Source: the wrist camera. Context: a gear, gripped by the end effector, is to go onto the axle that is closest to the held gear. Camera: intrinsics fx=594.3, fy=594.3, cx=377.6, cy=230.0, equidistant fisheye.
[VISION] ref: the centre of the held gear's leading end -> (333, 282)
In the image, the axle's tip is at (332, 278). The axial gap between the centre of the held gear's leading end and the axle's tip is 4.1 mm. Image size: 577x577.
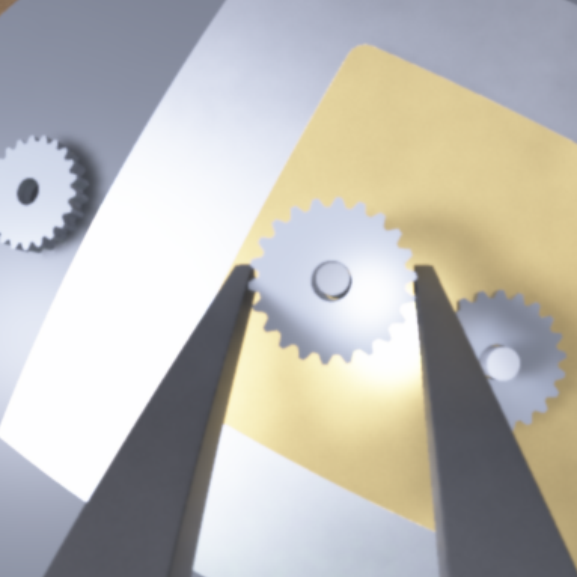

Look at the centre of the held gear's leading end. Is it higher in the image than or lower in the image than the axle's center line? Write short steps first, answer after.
Leading end at (333, 282), axle at (332, 278)
Gap along the axis ≈ 4.1 mm
Pushed straight on, it lands at (335, 283)
Its miss has a component of 4.9 px toward the bottom of the picture
Scale that way ≈ 3.44 px/mm
Offset = 4.9 / 3.44 = 1.4 mm
=> Lower
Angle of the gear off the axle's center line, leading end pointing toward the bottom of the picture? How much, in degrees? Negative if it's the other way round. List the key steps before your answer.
Leading end at (333, 282)
10 mm back along its center line: (331, 281)
If it were straight, that would be at (330, 278)
The difference has a component of 2.3 px toward the bottom of the picture
At about 3.75 px/mm, that's 2.3 / 3.75 = 0.6 mm
Its back end leans asin(0.6 / 10) = 3° that way, so its leading end points toward the top of the picture
=> -3
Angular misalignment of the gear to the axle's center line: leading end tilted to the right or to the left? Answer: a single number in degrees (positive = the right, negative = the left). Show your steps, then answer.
Leading end at (333, 282)
10 mm back along its center line: (331, 281)
If it were straight, that would be at (330, 278)
The difference has a component of 1.3 px to the right
At about 3.74 px/mm, that's 1.3 / 3.74 = 0.3 mm
Its back end leans asin(0.3 / 10) = 2° that way, so its leading end points to the left
=> -2
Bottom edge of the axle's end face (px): (332, 295)
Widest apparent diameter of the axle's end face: 33 px
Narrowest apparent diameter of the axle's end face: 33 px
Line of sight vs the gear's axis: 4 degrees
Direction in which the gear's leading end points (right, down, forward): [-0.01, 0.11, 0.99]
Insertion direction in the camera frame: [0.02, 0.17, 0.99]
